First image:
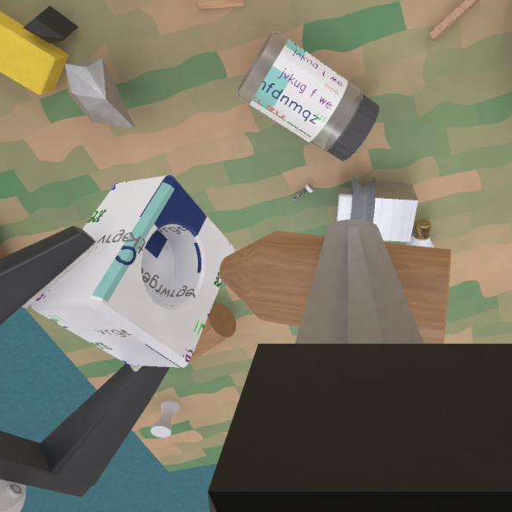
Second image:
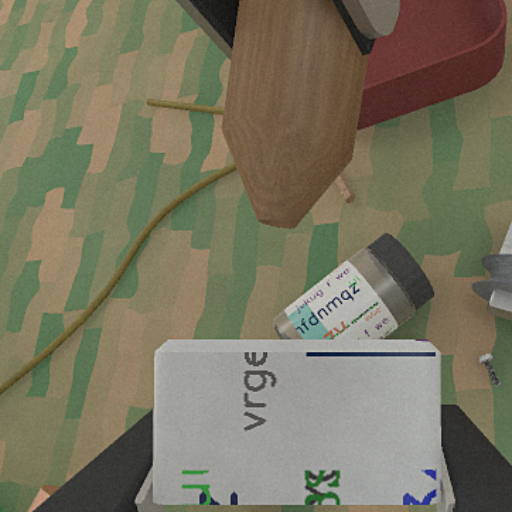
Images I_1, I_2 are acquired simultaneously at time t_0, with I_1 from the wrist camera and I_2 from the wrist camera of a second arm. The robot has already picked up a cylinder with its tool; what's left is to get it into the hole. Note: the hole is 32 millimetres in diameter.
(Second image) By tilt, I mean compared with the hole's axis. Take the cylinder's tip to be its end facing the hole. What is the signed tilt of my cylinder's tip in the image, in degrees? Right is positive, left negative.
-8°

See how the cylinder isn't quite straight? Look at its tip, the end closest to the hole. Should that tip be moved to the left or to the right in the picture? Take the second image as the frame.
Right

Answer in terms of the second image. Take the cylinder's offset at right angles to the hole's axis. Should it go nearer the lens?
No

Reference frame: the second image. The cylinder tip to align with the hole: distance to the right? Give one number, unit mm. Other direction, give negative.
4.3

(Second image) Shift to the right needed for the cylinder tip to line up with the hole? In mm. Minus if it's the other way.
4.3

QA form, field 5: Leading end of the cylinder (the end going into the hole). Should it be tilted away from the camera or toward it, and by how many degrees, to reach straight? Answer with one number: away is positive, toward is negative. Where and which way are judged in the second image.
-6°
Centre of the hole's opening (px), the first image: (176, 264)
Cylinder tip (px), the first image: (226, 268)
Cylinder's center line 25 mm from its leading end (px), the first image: (291, 277)
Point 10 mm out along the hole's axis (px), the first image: (197, 263)
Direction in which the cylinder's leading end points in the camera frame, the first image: [-0.96, -0.08, 0.28]
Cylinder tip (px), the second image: (276, 224)
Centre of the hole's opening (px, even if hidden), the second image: (294, 342)
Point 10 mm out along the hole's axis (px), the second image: (294, 302)
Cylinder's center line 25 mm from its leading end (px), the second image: (292, 116)
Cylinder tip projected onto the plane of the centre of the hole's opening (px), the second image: (276, 342)
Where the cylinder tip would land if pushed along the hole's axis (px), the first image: (164, 271)
